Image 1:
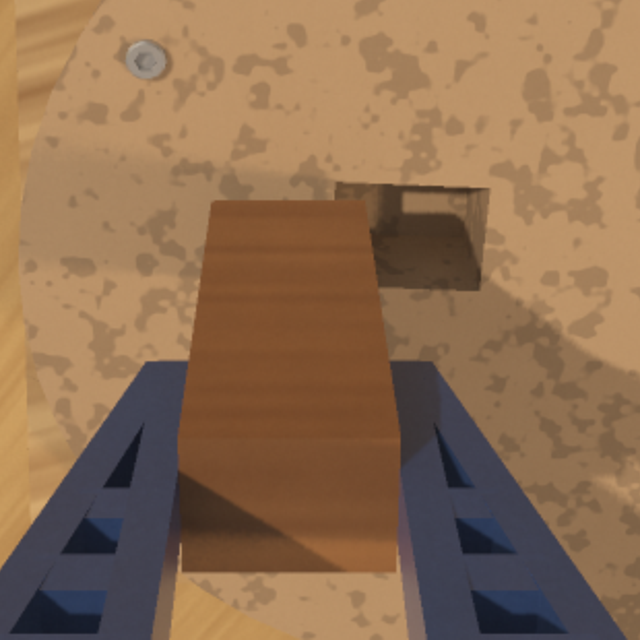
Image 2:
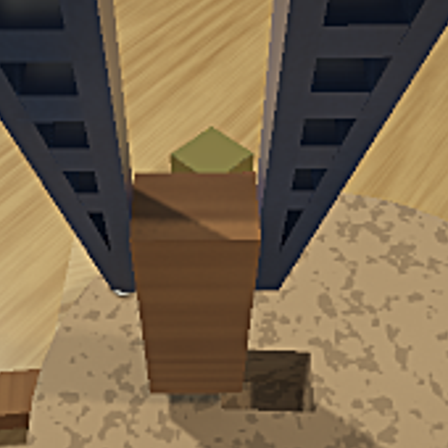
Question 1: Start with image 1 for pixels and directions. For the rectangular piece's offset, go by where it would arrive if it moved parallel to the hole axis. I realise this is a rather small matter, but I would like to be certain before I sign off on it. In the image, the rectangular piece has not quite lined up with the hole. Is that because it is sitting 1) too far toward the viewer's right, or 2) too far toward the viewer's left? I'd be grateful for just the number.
2
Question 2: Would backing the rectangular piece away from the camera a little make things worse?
No
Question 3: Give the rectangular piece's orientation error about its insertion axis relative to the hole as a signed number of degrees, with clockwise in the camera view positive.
-3°
